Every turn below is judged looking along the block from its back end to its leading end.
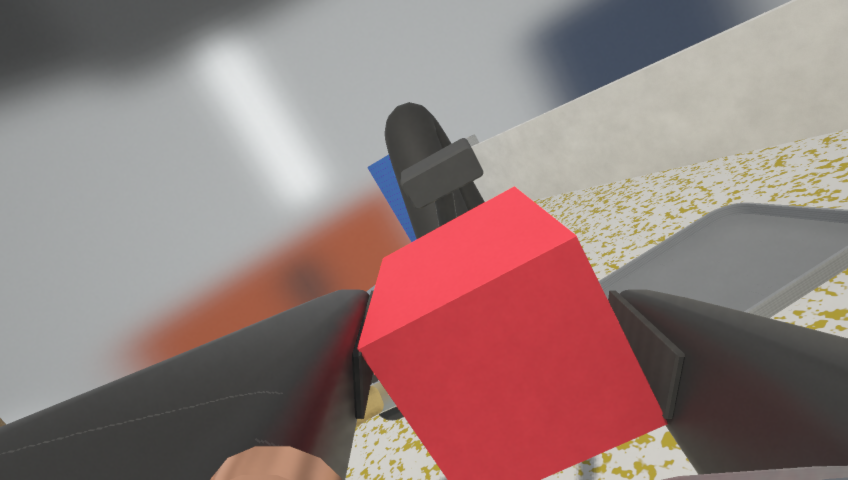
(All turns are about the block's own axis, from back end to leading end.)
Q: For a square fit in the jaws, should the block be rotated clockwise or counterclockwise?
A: clockwise
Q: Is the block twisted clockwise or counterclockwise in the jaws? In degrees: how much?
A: 30° counterclockwise
